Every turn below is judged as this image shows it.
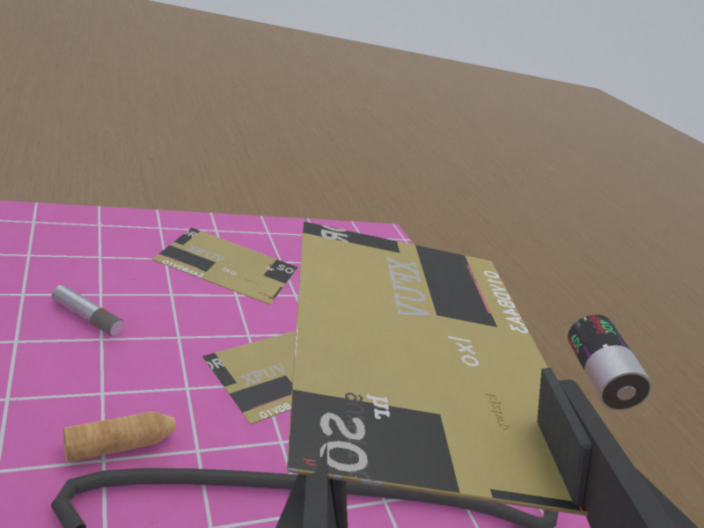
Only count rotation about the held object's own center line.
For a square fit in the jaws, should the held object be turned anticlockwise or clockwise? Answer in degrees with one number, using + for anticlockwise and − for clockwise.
19

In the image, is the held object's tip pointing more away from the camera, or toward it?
Away
